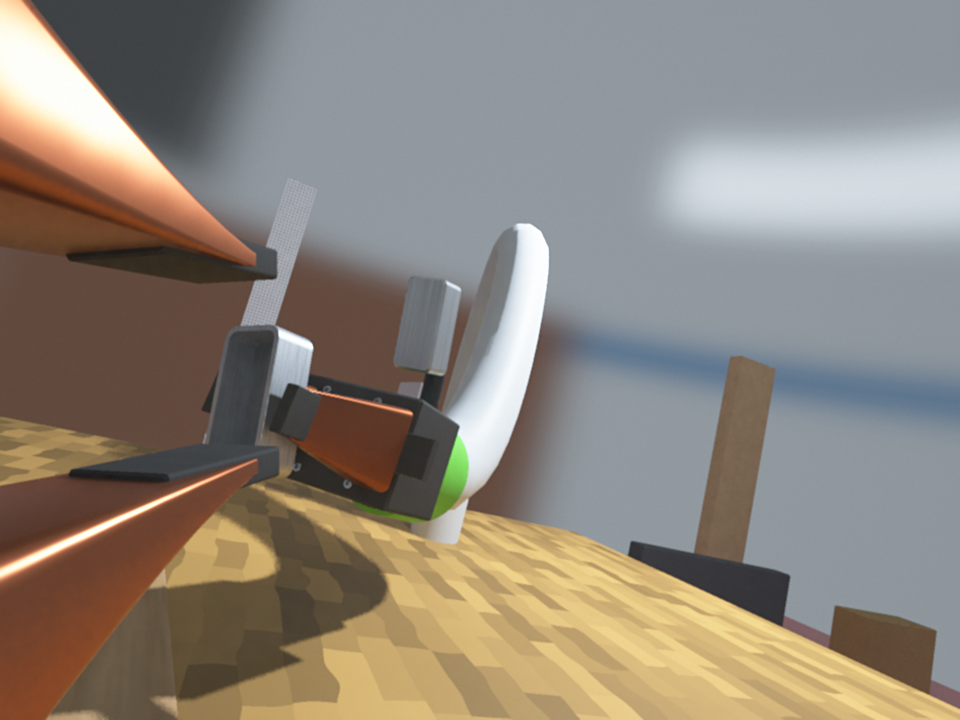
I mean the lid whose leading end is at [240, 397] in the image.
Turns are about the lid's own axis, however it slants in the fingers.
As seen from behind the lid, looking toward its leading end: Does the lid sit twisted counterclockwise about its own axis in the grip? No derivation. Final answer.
No
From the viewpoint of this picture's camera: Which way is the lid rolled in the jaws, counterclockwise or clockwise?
Counterclockwise
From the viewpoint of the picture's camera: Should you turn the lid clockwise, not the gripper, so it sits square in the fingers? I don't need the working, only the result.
Yes
